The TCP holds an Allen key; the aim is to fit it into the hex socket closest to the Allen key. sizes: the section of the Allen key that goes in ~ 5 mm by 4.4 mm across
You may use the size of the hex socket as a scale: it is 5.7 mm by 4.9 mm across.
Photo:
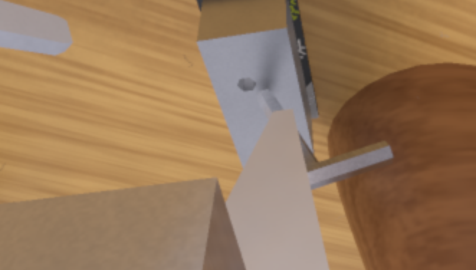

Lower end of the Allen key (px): [265, 96]
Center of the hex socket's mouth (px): [246, 84]
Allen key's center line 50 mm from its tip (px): [317, 182]
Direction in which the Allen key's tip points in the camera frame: [-0.25, -0.38, 0.89]
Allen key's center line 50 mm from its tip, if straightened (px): [263, 254]
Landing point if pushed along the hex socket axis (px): [265, 91]
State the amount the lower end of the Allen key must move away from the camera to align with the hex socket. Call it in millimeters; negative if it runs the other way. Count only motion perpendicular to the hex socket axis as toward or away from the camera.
-2.5
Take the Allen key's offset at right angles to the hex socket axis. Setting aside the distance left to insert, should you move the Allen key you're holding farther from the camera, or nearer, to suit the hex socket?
Nearer
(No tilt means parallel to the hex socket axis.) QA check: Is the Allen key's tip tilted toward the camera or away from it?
The tip is tilted 24° away from the camera.
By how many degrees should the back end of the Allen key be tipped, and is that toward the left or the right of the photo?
12°, toward the left.
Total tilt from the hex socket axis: 26°
